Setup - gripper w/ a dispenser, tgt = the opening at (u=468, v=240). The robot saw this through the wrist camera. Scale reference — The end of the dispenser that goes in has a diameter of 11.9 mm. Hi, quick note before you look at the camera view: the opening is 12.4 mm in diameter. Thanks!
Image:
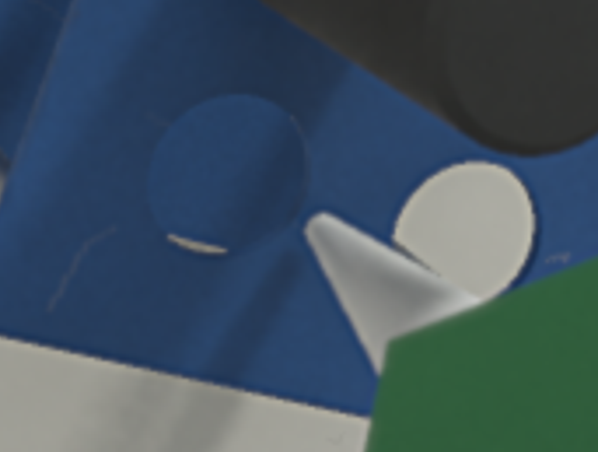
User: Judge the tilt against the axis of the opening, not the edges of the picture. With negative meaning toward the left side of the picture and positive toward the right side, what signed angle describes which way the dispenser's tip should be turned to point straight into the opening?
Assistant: -4°

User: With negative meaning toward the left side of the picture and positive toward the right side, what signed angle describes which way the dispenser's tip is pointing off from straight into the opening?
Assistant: +4°

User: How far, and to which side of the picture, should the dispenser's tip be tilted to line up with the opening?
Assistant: 4° to the left

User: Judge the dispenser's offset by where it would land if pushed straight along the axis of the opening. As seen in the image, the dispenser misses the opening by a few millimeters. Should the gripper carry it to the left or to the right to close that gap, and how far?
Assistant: To the right, 12 mm

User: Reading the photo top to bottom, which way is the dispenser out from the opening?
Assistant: Toward the top

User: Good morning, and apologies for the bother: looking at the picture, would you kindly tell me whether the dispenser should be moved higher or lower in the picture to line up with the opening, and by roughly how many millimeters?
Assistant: Lower, by 3 mm
